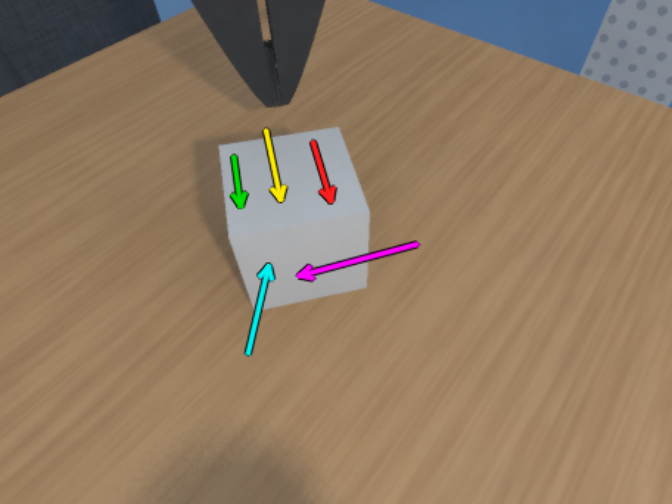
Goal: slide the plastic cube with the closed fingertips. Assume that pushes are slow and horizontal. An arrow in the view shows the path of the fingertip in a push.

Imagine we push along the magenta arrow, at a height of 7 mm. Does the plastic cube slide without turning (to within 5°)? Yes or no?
No

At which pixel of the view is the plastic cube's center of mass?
(296, 219)

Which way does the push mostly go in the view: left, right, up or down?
left

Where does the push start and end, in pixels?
From (416, 244) to (299, 275)
